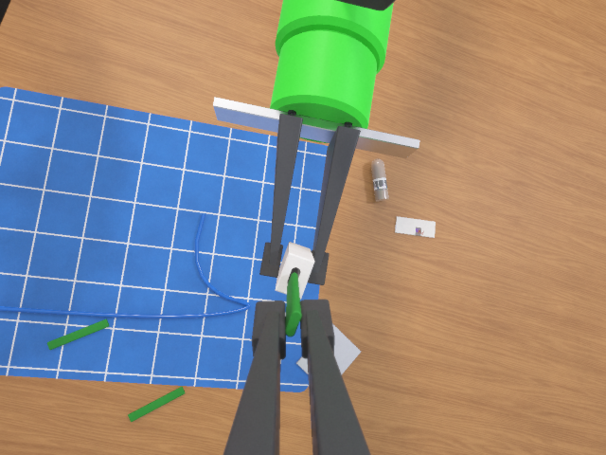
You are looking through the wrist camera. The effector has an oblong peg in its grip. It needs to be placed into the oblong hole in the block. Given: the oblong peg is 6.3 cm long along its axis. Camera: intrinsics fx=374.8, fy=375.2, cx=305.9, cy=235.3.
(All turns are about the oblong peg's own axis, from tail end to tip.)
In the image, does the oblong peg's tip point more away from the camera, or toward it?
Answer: Away
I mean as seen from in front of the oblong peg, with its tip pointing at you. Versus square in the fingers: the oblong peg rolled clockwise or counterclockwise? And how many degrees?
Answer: Counterclockwise, 21°
